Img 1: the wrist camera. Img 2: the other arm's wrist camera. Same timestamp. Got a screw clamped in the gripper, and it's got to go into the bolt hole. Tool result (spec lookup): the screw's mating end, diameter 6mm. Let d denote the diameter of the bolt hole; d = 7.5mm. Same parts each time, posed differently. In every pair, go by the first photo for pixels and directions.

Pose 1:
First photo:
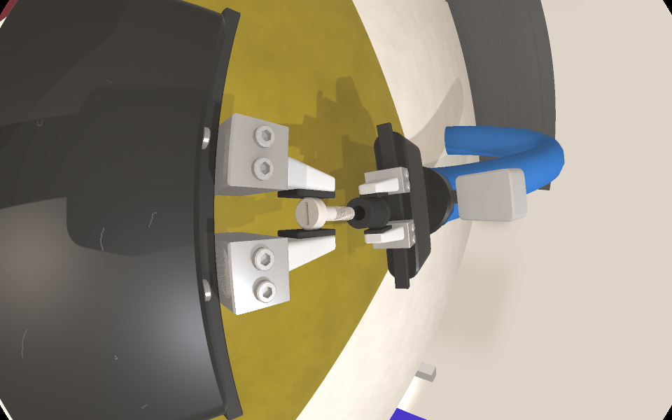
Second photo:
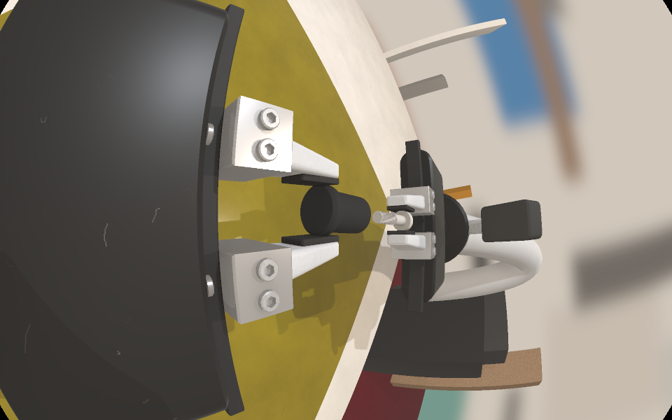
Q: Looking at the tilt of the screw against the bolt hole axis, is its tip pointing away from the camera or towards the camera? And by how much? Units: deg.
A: 0 deg
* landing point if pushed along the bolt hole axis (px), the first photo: x=362, y=213
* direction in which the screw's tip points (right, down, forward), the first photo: [0.53, 0.01, 0.85]

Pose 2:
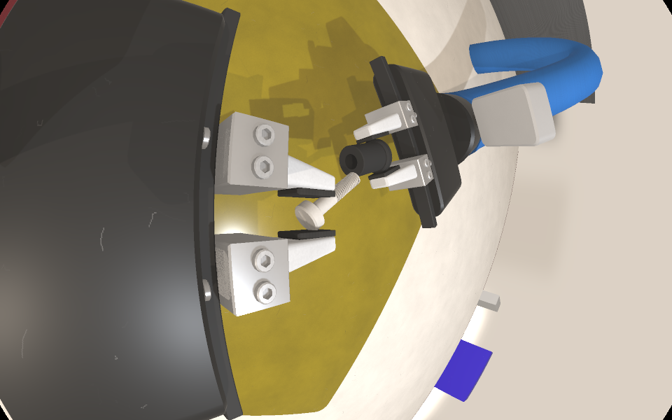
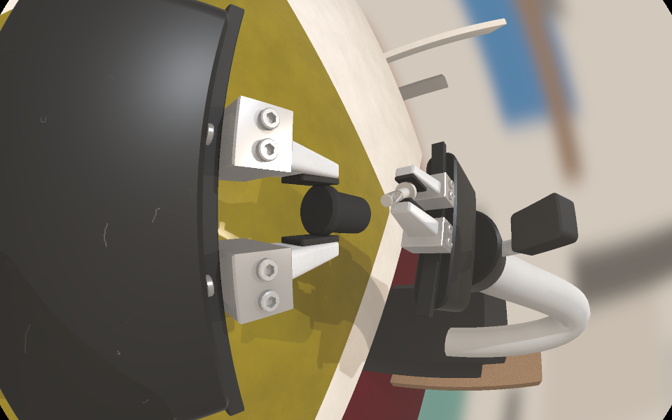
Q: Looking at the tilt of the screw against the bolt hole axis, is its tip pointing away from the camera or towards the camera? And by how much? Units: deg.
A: 6 deg towards
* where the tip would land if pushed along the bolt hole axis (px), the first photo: x=368, y=173
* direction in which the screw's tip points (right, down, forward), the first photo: [0.63, -0.57, 0.52]
